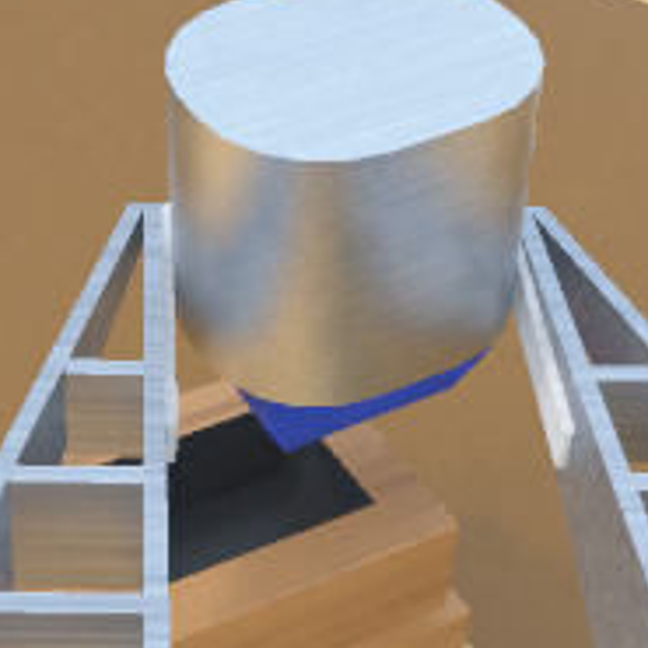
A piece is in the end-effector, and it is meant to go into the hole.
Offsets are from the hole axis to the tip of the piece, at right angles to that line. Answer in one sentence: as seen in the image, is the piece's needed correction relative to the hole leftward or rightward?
Its needed correction is leftward.
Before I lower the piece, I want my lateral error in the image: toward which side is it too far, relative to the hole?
The right.
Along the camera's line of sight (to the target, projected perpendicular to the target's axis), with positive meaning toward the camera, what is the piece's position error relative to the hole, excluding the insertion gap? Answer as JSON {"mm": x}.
{"mm": -8}
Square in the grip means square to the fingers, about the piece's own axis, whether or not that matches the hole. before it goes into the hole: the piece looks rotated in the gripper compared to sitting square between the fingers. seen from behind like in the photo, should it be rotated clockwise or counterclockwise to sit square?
clockwise
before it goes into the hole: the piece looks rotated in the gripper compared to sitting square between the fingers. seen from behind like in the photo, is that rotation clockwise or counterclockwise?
counterclockwise
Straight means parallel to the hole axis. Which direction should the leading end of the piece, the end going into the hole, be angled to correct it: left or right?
left
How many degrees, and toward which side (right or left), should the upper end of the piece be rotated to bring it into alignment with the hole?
2° to the right
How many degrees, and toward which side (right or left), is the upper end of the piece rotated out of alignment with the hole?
2° to the left
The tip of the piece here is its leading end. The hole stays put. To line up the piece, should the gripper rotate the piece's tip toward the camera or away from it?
Rotate the tip 2° toward the camera.
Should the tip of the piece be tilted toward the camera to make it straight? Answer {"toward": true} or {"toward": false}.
{"toward": true}
